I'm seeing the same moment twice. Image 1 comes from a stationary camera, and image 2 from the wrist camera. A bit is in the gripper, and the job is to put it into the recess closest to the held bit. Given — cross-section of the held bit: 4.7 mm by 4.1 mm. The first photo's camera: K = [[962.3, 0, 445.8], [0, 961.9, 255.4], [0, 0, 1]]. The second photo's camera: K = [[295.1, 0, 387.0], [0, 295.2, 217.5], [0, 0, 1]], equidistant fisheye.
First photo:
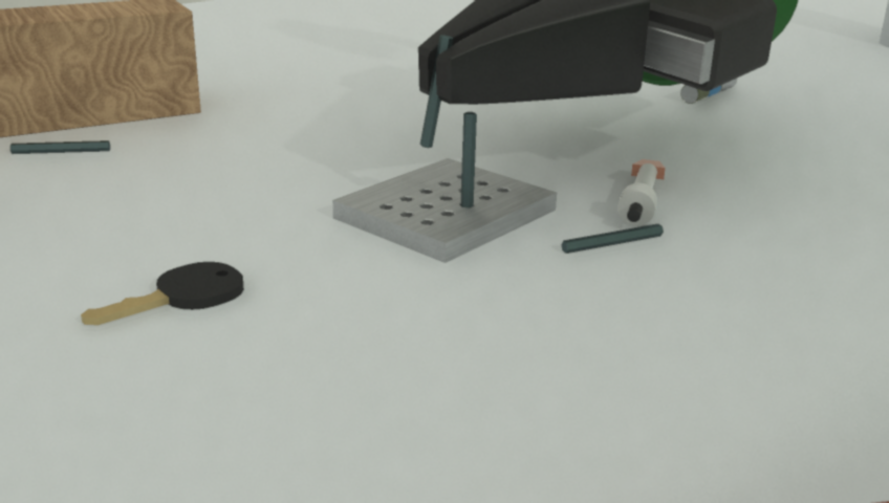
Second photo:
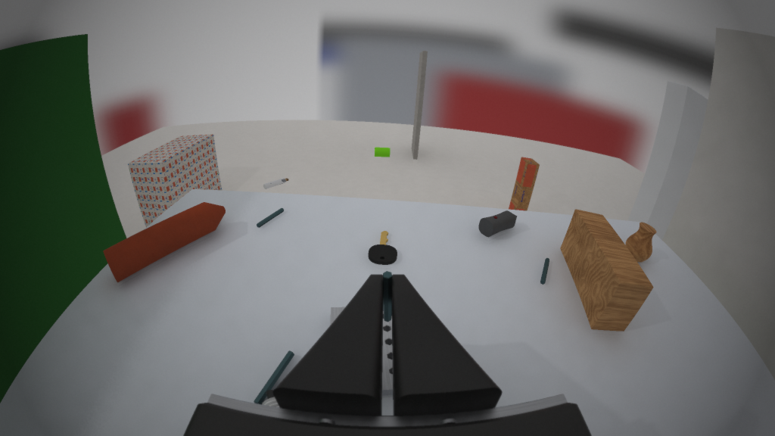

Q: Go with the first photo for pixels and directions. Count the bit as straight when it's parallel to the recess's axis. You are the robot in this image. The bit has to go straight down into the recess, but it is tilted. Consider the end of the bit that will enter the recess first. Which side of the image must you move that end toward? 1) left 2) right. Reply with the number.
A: 2
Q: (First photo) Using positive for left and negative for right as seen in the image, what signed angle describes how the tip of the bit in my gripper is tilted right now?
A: 9.5°
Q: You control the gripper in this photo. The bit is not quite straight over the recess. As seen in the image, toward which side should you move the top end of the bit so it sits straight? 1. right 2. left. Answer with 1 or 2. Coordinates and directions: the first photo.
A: 2
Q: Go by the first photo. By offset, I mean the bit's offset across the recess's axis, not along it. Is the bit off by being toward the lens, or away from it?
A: Toward the lens, 3 mm.
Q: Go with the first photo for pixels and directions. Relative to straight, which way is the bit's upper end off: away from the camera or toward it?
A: Its upper end is off away from the camera.
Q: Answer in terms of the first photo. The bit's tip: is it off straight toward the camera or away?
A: Toward, by 3.8°.
